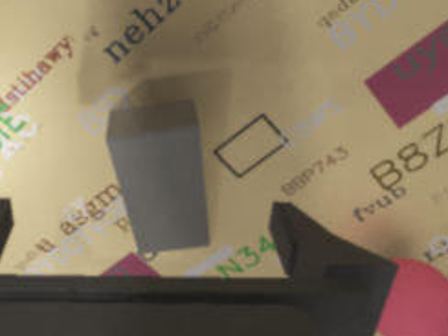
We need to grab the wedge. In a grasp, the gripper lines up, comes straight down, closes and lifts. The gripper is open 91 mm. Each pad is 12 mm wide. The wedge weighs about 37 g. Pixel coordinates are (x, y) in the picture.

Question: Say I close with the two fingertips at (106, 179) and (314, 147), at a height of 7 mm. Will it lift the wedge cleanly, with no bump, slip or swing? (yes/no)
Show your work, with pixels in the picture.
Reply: Way in: clear.
The fingers overlap it by 13 mm from their tips.
Width at the pads: 35 mm
Once gripped, the pads press on it head-on.
Weight: about 37 g
Center of mass: (161, 172), 1 mm horizontally from the middle of where it's gripped
The pads can hold that.
Answer: yes
